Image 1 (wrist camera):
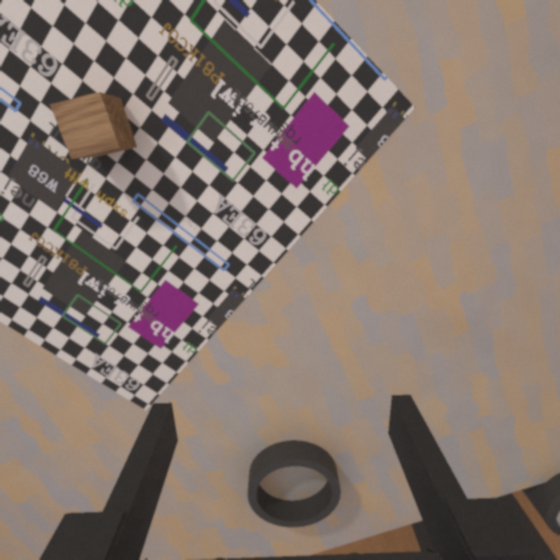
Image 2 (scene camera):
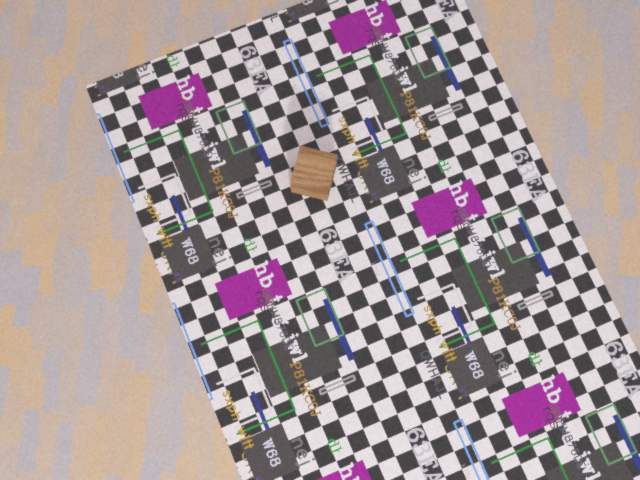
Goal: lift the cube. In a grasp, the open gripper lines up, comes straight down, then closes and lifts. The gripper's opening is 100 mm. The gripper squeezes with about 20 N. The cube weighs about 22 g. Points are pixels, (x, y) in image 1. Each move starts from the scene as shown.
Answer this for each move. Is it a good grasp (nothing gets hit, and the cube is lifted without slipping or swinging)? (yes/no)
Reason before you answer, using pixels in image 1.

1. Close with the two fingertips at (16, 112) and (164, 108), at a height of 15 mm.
Way in: clear.
The fingers overlap it by 18 mm from their tips.
Width at the pads: 36 mm
Once gripped, the pads press on it about 5° from head-on.
Weight: about 22 g
Center of mass: (97, 127), 11 mm horizontally from the middle of where it's gripped
The pads can hold that.
Answer: yes

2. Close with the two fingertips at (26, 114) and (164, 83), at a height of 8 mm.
Way in: clear.
The fingers overlap it by 26 mm from their tips.
Width at the pads: 32 mm
Once gripped, the pads press on it head-on.
Weight: about 22 g
Center of mass: (97, 127), 15 mm horizontally from the middle of where it's gripped
The pads can hold that.
Answer: yes

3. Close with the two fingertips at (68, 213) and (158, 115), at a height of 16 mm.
Way in: clear.
The fingers overlap it by 17 mm from their tips.
They meet a corner or a slope.
That's too steep for friction to hold.
Answer: no

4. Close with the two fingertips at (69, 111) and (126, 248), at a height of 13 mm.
Way in: a finger hits the cube at (50, 104).
Answer: no

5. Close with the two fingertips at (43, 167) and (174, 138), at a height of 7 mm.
Way in: clear.
The fingers overlap it by 26 mm from their tips.
Width at the pads: 33 mm
Once gripped, the pads press on it head-on.
Weight: about 22 g
Center of mass: (97, 127), 14 mm horizontally from the middle of where it's gripped
The pads can hold that.
Answer: yes

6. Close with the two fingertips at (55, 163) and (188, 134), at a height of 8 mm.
Way in: clear.
The fingers overlap it by 26 mm from their tips.
Width at the pads: 34 mm
Once gripped, the pads press on it head-on.
Weight: about 22 g
Center of mass: (97, 127), 14 mm horizontally from the middle of where it's gripped
The pads can hold that.
Answer: yes
